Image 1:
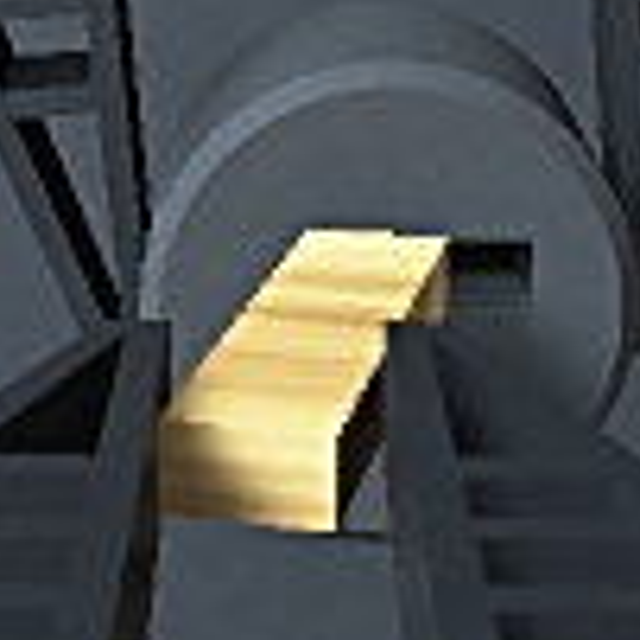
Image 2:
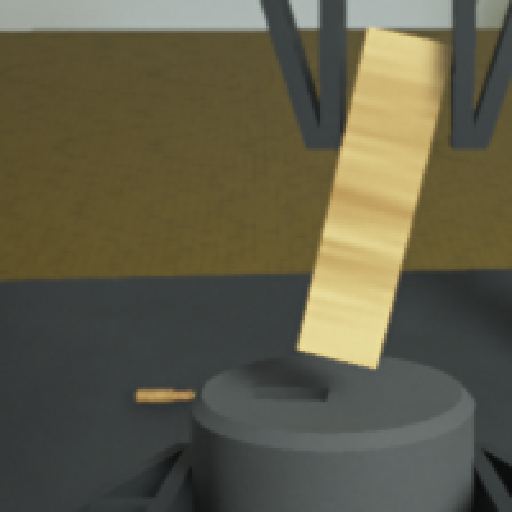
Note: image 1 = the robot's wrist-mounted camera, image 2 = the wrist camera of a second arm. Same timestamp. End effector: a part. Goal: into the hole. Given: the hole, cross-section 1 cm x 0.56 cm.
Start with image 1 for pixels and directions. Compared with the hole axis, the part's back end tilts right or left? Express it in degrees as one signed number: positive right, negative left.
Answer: -12

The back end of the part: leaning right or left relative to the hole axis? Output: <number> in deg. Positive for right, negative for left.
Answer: -12

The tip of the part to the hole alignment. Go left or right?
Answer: Right

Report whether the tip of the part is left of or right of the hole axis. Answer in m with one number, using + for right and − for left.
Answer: -0.0060

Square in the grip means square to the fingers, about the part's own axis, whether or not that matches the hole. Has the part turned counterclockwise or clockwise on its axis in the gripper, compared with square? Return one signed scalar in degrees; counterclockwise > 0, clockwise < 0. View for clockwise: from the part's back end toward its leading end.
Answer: 0

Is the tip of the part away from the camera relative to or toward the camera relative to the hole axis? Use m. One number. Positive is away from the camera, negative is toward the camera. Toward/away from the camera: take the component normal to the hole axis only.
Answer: -0.0038

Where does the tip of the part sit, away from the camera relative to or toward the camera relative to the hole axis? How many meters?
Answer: Toward, 0.0038 m

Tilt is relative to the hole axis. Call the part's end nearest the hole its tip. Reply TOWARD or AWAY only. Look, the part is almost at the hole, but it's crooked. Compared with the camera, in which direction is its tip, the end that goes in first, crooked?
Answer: AWAY

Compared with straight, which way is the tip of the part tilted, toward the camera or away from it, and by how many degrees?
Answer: Away from the camera, 4°

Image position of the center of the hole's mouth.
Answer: [463, 277]

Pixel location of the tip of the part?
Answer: [376, 271]

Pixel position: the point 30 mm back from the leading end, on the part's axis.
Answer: [282, 419]

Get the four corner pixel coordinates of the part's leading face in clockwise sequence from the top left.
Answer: [309, 229], [446, 238], [445, 314], [308, 303]

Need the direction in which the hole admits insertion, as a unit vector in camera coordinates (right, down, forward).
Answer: [0.00, -0.19, 0.98]

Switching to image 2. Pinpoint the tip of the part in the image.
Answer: [338, 352]

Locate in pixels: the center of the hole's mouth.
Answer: [289, 393]

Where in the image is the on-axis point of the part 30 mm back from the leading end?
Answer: [394, 112]

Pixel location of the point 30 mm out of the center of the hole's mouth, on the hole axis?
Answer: [286, 158]

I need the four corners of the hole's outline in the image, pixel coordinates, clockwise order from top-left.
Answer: [254, 385], [330, 387], [325, 401], [246, 399]

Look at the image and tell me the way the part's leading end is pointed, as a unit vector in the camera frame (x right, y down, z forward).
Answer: [-0.21, 0.95, 0.23]

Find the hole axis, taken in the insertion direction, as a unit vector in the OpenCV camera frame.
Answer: [0.00, 0.98, 0.18]

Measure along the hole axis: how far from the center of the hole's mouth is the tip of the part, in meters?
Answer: 0.0062 m

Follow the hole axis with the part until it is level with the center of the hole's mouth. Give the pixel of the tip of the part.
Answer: [339, 400]

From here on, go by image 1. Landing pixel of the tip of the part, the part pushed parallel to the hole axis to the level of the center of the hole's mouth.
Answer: [373, 244]

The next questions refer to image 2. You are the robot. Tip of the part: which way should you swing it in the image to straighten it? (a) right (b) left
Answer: a

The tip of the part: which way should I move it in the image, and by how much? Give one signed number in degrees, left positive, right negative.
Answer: -13°
